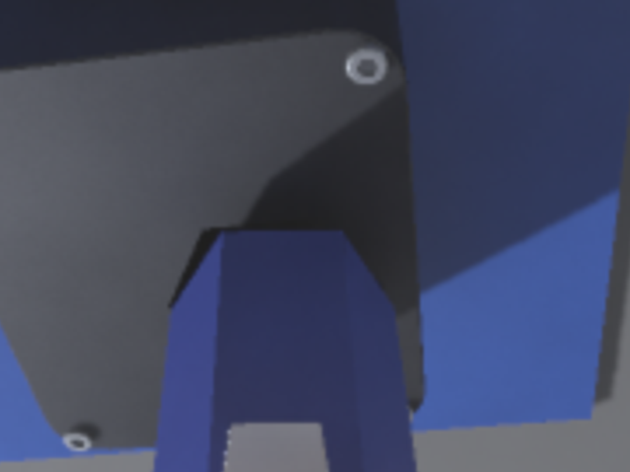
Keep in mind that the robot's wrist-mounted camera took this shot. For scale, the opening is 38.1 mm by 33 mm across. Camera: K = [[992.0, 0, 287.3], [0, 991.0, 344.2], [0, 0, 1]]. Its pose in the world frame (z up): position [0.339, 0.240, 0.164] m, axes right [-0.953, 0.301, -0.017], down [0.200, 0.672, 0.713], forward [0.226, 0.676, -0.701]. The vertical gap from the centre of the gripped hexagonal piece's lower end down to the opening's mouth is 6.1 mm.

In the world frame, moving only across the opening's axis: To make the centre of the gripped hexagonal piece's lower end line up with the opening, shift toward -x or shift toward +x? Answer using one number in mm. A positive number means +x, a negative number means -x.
2.3
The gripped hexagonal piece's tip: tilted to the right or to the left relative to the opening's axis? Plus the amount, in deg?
left, 2°
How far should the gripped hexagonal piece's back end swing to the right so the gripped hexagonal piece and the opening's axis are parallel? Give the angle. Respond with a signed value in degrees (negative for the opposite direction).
-2
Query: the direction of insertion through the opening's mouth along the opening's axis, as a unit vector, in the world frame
[0.00, 0.00, -1.00]
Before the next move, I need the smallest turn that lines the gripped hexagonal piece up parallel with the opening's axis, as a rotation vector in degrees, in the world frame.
[-2, 3, 0]
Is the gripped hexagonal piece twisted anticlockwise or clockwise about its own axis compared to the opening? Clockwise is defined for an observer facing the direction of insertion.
clockwise
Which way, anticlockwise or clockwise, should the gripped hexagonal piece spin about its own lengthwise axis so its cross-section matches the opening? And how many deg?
anticlockwise, 8°
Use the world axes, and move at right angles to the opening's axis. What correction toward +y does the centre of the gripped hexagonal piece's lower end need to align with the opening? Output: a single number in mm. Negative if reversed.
2.2
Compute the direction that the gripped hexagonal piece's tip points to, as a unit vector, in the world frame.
[0.04, 0.04, -1.00]
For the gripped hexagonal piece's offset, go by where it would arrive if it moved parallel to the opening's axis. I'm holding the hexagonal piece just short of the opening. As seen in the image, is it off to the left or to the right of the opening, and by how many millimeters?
To the right, 1.5 mm
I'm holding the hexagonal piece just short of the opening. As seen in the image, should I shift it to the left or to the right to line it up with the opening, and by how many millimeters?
To the left, 1.5 mm
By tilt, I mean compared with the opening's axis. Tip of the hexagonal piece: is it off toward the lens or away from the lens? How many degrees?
Away from the lens, 3°
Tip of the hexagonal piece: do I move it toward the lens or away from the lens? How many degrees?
Toward the lens, 3°
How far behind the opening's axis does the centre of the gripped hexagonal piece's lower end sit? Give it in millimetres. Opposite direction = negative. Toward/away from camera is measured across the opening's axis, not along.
-2.9
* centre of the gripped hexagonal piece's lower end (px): (282, 309)
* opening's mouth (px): (274, 297)
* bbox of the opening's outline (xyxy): [171, 219, 378, 365]
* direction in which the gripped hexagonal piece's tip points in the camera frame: [-0.01, -0.68, 0.74]
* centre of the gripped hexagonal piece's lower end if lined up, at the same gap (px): (273, 321)
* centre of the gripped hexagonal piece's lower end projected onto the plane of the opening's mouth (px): (283, 285)
